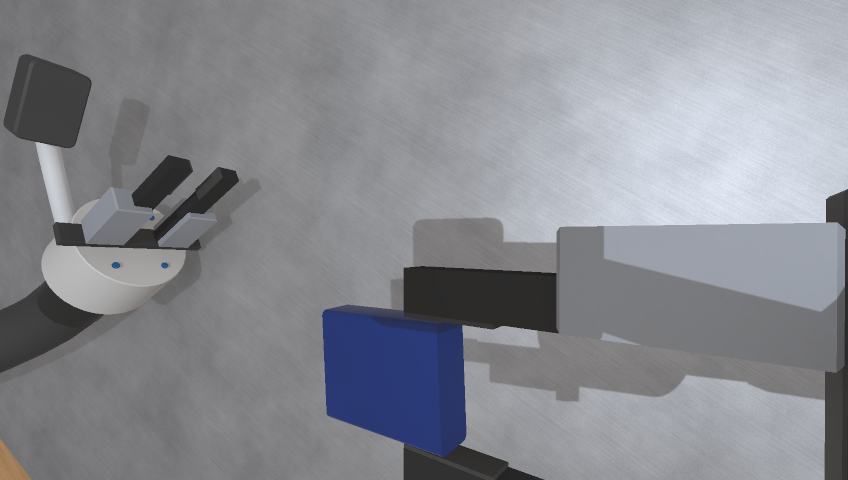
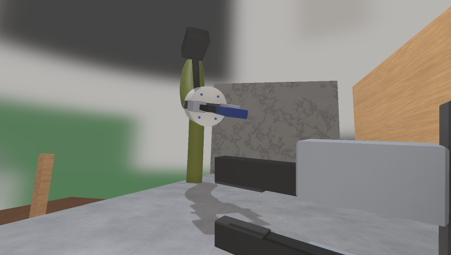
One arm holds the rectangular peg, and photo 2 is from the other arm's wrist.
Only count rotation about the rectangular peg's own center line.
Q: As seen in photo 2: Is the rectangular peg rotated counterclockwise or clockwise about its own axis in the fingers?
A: clockwise
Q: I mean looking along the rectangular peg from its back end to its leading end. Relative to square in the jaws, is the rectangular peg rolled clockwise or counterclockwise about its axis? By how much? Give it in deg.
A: 2 degrees counterclockwise
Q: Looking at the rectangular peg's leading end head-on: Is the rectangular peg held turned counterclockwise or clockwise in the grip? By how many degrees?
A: 2 degrees clockwise
